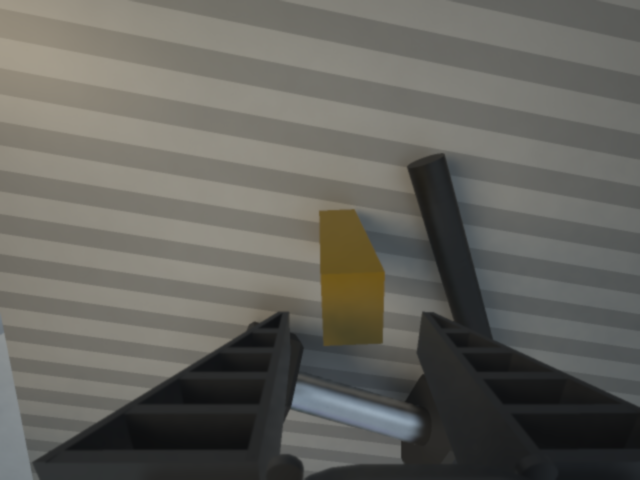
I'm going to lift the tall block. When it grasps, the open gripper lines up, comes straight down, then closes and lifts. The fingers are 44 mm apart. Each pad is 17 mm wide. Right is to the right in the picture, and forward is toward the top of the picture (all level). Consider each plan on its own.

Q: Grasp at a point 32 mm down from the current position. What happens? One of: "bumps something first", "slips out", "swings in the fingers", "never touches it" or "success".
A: success

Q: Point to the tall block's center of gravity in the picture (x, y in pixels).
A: [342, 260]

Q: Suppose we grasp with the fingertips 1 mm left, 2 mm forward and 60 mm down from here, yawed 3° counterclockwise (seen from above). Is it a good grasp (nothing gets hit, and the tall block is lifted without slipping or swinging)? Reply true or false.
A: true

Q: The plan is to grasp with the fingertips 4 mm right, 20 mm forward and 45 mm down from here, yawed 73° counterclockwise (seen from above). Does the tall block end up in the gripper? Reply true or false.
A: false

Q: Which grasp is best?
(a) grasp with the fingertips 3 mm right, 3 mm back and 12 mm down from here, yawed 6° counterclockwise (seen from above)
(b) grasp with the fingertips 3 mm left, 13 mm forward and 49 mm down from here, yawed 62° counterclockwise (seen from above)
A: (a)
